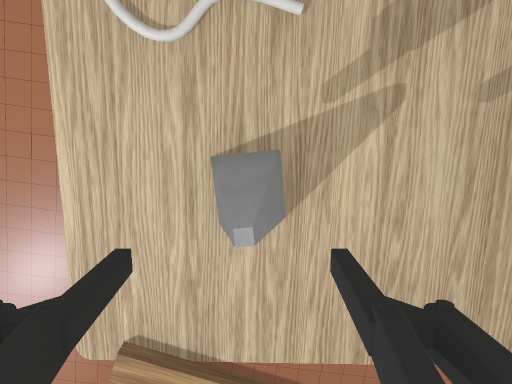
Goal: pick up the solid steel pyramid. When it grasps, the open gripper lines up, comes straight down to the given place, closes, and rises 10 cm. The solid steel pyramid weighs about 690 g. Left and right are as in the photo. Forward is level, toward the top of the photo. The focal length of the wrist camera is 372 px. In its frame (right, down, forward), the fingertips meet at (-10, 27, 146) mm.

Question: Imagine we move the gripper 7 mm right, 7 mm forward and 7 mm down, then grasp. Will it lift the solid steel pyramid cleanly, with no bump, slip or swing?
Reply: No.
